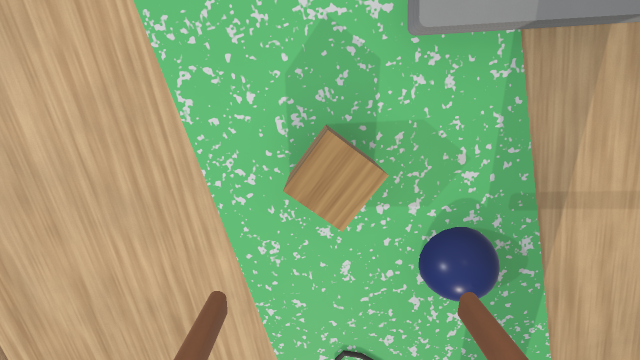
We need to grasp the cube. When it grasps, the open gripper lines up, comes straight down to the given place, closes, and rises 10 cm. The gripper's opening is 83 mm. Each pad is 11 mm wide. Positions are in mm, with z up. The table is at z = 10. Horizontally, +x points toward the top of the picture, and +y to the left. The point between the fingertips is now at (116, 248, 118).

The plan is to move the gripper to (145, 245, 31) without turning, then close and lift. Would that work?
Yes

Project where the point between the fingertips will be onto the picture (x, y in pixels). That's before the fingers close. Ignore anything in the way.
(337, 170)
